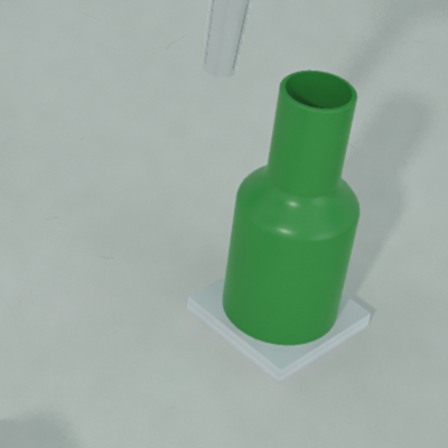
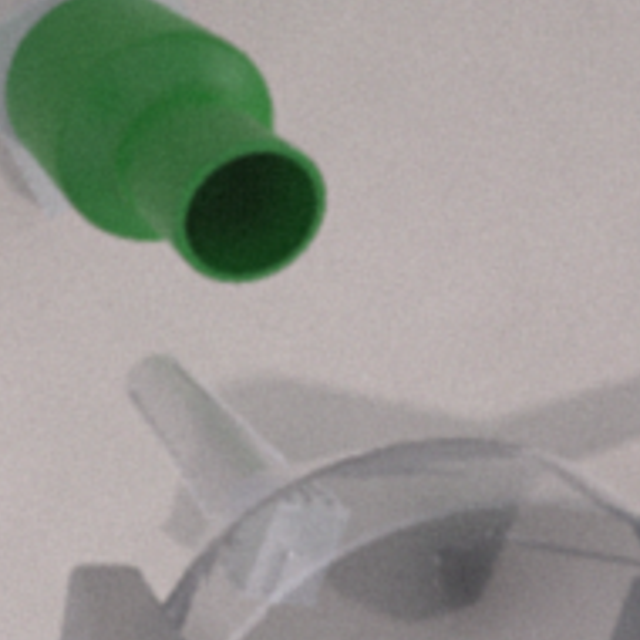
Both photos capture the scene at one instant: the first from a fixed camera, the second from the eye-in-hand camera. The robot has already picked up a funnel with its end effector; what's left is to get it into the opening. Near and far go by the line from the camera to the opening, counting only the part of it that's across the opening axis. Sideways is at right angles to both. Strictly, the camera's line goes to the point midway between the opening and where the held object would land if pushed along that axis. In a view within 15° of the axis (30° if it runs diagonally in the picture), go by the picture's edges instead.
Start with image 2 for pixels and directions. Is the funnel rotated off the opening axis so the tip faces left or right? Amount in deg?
Left, 2.7°
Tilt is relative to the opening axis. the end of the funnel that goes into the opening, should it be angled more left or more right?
right
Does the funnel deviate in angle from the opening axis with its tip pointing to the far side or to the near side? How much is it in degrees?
Far side, 1.2°
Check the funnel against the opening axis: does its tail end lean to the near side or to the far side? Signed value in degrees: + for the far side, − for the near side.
-1.2
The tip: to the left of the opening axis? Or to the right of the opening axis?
Left
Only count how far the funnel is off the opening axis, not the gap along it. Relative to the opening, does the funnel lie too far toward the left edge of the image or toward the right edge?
It lies too far toward the left edge.
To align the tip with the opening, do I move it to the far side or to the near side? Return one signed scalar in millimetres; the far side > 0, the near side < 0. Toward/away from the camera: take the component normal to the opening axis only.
-11
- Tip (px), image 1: (219, 67)
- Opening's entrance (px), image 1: (318, 90)
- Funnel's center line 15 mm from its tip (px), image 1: (228, 14)
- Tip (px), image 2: (157, 383)
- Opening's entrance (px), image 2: (250, 214)
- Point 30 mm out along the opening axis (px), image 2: (356, 305)
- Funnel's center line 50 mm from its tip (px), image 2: (325, 583)
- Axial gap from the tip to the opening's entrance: 1 mm
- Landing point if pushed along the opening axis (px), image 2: (154, 379)
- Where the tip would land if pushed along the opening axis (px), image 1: (218, 72)
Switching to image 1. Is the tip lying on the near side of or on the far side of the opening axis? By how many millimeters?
Far side, 2 mm
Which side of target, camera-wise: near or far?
Far.
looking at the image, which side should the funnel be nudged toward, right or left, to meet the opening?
right
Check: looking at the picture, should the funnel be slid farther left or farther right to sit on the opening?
Farther right
